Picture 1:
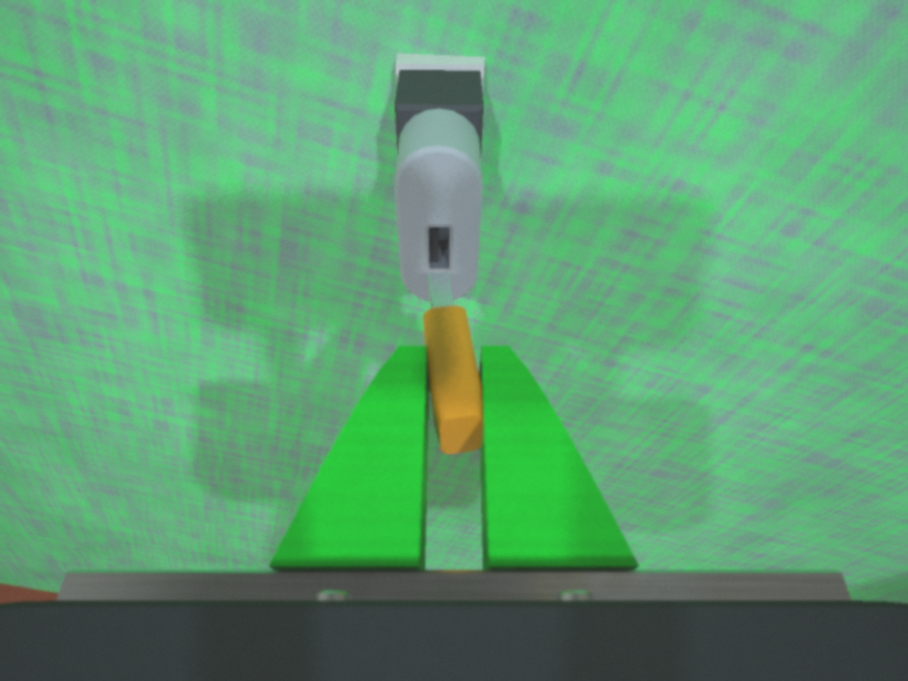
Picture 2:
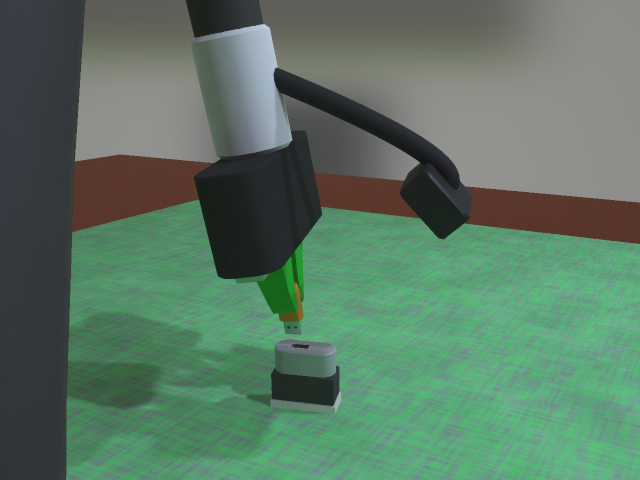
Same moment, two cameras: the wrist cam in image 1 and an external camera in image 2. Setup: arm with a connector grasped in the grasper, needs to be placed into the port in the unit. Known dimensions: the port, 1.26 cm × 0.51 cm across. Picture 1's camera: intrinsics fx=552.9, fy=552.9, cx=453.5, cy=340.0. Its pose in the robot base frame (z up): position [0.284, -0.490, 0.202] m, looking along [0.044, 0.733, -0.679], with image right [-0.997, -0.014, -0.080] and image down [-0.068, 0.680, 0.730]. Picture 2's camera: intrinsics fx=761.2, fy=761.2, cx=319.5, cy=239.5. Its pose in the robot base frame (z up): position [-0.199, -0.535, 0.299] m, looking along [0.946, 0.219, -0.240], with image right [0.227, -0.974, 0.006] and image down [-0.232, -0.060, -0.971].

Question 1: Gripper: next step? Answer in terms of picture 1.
Tilt the connector's rear end 7 deg left and 5 deg to the near side, pivoting on its tip. Shift the connector 4 mm to the near side. Then guide it straight in.
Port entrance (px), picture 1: (439, 248)
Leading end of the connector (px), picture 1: (438, 289)
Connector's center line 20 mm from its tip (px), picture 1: (449, 358)
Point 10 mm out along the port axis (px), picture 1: (438, 275)
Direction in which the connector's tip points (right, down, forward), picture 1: [-0.13, -0.78, 0.61]
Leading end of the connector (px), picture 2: (294, 332)
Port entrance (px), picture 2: (300, 346)
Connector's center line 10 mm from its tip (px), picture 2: (292, 320)
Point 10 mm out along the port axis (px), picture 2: (299, 333)
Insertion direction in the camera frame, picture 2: [0.01, 0.95, 0.32]
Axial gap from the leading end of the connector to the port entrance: 10 mm
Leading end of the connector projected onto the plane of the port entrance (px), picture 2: (294, 345)
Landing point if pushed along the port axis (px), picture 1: (438, 262)
